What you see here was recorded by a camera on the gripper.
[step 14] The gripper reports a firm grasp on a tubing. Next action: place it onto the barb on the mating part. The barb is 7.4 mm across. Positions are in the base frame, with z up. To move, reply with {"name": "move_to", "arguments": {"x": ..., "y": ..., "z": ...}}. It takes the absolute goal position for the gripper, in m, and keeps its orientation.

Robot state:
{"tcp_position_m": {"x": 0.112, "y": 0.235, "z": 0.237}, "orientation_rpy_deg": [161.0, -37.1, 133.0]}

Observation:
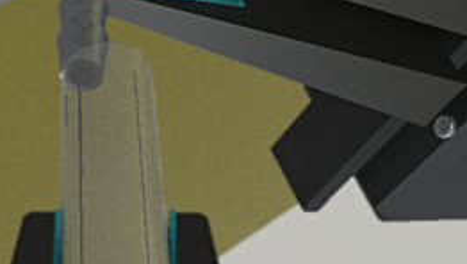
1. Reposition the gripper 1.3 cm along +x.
{"name": "move_to", "arguments": {"x": 0.125, "y": 0.235, "z": 0.237}}
